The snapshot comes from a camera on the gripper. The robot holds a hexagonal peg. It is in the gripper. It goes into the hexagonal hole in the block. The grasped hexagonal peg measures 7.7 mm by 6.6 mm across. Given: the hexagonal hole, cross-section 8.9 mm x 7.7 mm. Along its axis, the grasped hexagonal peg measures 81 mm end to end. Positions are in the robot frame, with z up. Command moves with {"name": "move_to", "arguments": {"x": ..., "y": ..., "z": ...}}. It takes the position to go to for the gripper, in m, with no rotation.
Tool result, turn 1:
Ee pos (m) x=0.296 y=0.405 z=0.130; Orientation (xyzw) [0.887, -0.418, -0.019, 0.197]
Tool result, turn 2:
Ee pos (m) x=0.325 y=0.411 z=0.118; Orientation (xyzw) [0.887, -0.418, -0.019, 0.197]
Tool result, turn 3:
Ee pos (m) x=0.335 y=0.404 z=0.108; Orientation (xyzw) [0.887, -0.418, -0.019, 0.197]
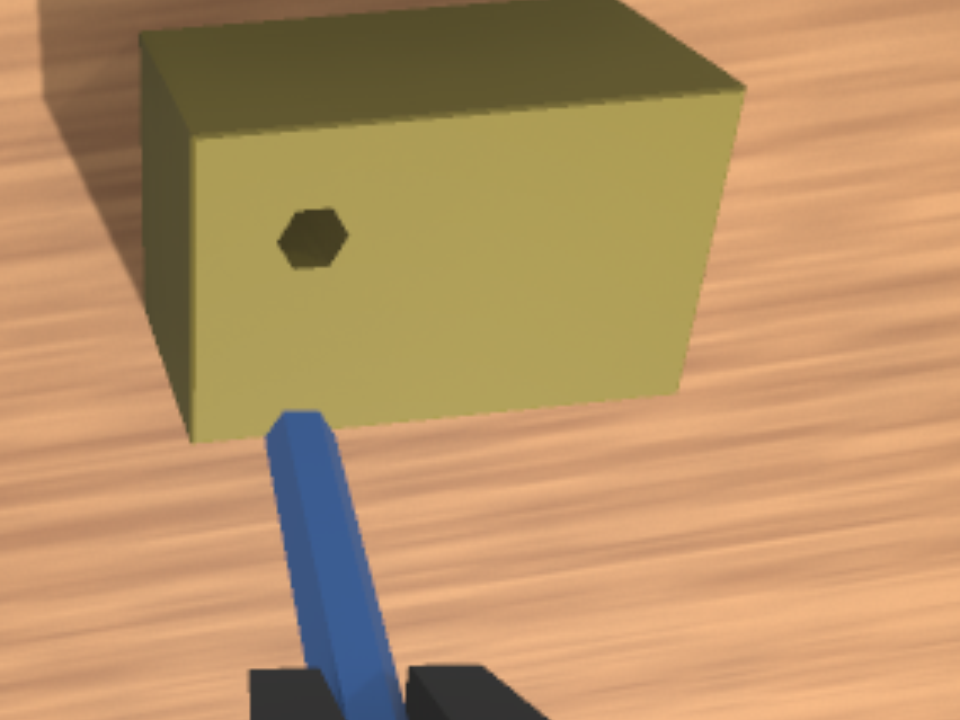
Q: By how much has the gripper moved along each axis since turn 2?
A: x=0.010 y=-0.007 z=-0.010
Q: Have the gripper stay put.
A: {"name": "move_to", "arguments": {"x": 0.335, "y": 0.404, "z": 0.108}}
